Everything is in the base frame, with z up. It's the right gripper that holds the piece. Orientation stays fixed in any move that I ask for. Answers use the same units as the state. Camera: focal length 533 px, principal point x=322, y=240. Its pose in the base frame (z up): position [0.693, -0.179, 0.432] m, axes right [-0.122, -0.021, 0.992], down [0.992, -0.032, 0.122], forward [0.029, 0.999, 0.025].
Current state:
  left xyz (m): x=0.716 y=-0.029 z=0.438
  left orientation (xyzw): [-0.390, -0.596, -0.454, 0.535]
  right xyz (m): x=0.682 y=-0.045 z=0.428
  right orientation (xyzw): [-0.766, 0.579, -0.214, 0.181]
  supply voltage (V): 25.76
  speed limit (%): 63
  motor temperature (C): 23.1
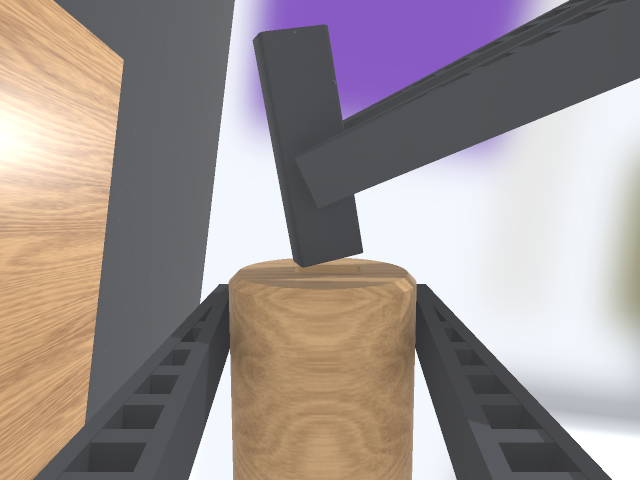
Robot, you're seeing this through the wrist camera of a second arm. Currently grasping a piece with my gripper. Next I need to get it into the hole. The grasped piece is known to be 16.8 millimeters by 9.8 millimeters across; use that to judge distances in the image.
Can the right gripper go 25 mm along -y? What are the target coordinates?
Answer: x=0.682 y=-0.070 z=0.428
